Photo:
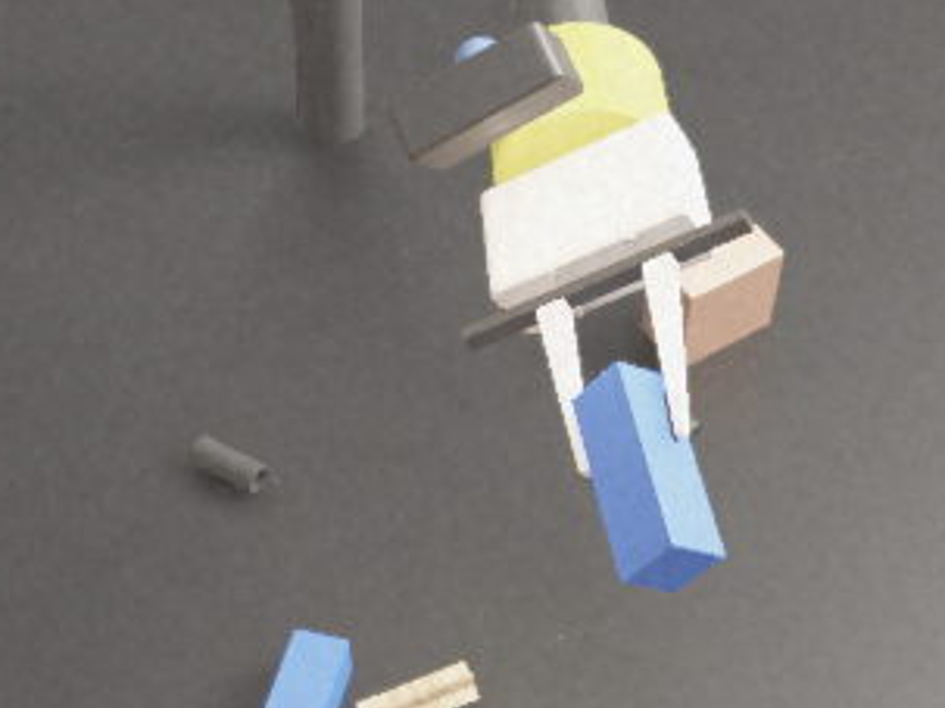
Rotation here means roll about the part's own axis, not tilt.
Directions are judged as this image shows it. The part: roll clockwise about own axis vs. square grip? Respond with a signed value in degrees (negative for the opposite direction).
-24

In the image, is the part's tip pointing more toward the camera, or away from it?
toward

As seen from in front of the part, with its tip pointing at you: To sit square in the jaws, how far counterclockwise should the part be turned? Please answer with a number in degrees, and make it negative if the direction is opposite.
-24

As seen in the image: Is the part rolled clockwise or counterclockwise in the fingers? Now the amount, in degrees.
24° counterclockwise

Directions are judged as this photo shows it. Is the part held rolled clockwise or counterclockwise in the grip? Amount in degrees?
24° counterclockwise
